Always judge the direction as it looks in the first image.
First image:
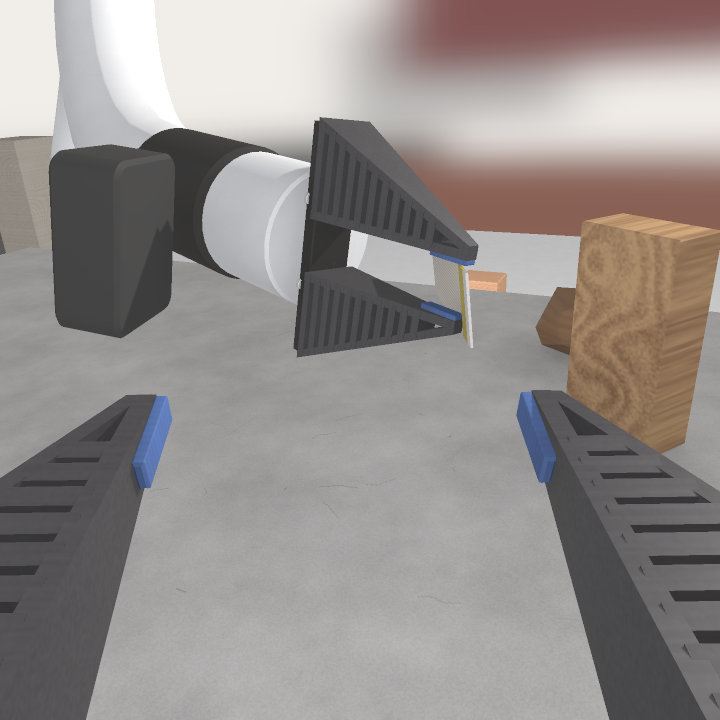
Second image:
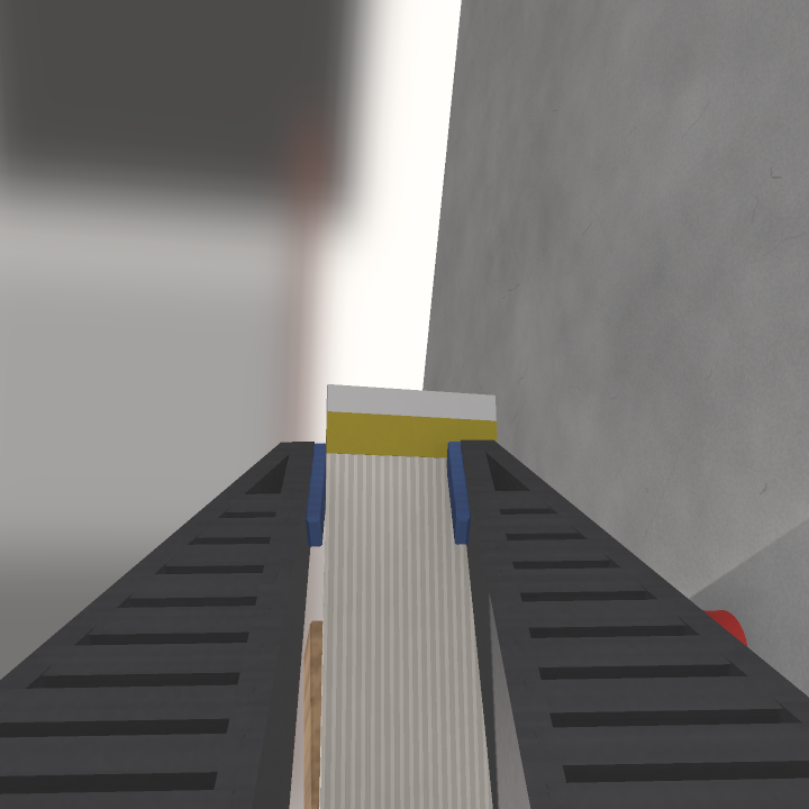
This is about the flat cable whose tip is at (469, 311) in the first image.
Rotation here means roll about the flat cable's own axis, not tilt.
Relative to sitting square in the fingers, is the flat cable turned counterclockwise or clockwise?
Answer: counterclockwise

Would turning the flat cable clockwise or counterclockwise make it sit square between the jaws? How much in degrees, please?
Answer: clockwise, 15 degrees
